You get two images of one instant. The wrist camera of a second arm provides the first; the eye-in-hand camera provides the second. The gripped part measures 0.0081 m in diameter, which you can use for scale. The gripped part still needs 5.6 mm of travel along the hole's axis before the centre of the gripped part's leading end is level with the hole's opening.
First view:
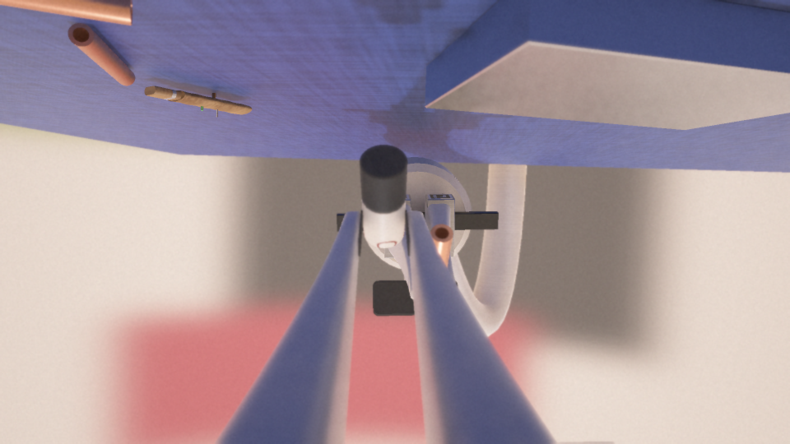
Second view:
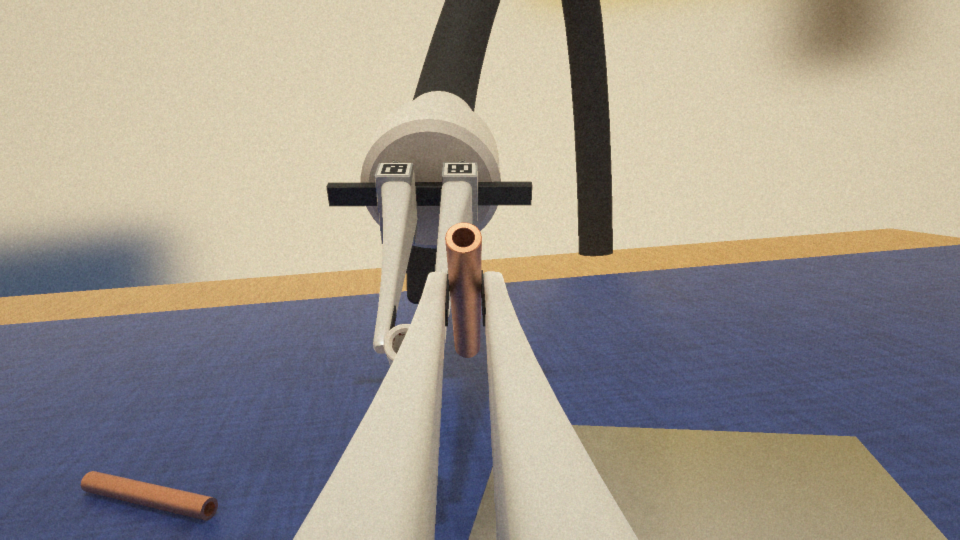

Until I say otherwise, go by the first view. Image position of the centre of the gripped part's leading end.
(441, 233)

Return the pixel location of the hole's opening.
(384, 232)

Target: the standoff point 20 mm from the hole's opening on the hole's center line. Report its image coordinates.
(384, 263)

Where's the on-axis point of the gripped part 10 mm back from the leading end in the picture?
(439, 248)

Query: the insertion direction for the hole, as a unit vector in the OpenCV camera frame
[0.01, -0.60, -0.80]

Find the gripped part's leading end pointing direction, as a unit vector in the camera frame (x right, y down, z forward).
[0.01, -0.60, -0.80]

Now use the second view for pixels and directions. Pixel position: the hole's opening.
(404, 342)

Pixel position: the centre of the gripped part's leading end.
(467, 345)

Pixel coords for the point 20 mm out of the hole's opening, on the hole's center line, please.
(397, 317)

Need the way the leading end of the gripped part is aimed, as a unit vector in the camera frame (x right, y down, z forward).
[0.00, 0.48, 0.88]

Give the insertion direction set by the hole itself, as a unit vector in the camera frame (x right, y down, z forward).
[0.00, 0.48, 0.88]

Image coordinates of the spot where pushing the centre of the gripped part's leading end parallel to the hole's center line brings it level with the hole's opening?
(467, 352)

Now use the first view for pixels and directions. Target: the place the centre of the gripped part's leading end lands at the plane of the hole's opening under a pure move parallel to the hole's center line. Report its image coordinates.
(443, 223)

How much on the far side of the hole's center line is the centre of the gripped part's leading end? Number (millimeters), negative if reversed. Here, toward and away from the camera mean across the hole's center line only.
+5.5

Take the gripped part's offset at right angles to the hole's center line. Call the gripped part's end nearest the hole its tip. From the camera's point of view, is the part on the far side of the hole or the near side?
The far side

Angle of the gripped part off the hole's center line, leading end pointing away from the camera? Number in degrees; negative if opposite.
0.0

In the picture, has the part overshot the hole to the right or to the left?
It has overshot to the right.

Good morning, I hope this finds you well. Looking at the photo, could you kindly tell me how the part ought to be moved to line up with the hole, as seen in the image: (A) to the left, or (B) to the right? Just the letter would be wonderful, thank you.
A

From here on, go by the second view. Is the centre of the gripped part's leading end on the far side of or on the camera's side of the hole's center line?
camera's side
